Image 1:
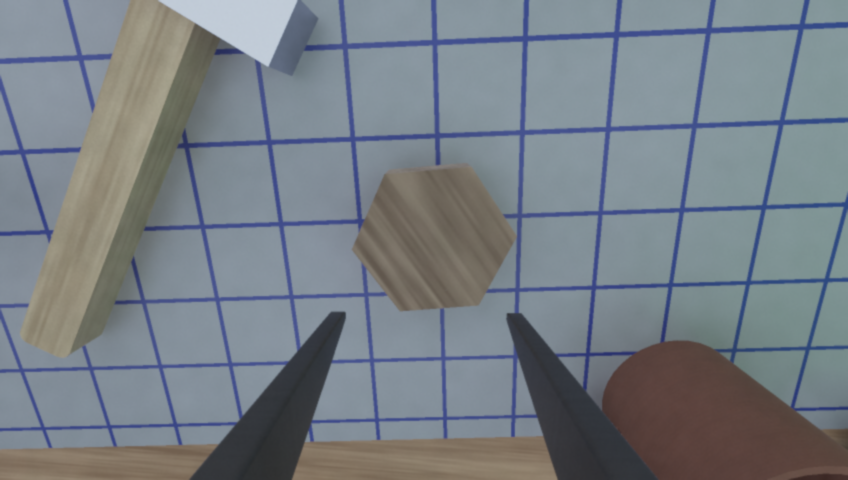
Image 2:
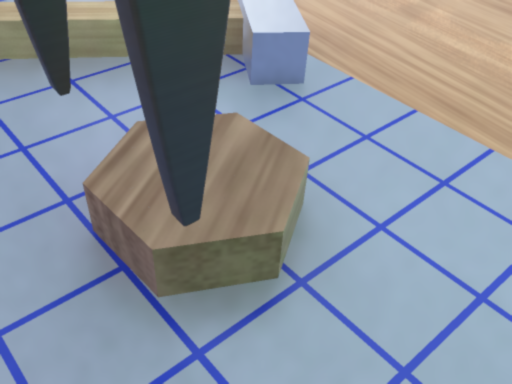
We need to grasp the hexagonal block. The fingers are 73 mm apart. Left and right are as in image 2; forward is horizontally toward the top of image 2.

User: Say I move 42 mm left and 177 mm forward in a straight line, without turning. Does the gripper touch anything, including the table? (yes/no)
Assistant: no
